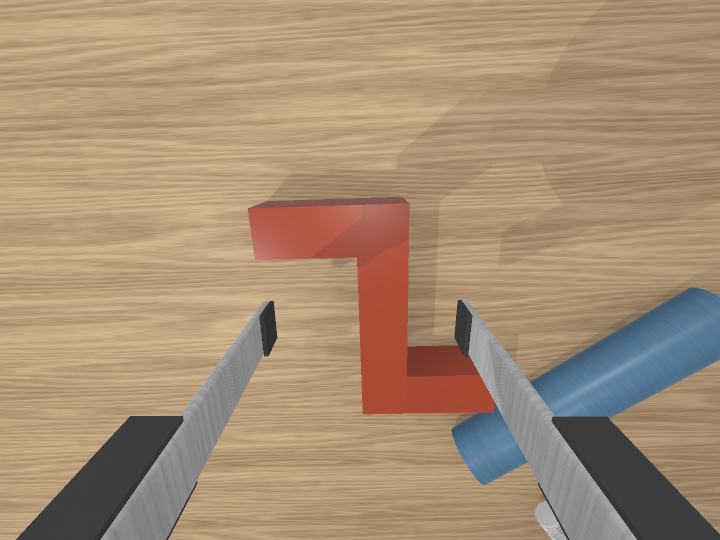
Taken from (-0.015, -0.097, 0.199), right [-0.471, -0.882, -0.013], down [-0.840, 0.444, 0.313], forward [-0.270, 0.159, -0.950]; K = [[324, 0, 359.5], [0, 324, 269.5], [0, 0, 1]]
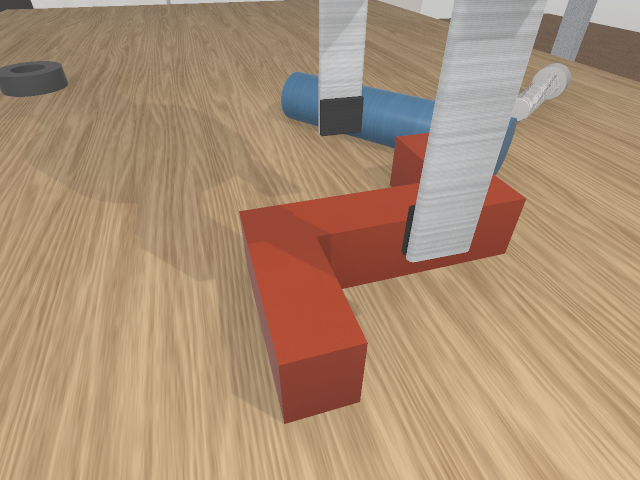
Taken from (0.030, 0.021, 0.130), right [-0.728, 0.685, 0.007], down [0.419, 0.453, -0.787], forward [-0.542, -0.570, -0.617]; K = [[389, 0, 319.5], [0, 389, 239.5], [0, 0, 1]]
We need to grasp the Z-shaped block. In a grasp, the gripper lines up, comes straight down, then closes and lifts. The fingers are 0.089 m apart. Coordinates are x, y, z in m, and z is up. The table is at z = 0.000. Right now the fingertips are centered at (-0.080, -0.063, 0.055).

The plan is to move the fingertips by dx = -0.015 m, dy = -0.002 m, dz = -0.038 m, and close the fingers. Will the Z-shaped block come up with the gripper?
Yes

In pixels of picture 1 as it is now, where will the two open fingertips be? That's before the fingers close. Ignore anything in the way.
(307, 309) and (451, 309)

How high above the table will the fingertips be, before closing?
0.016 m
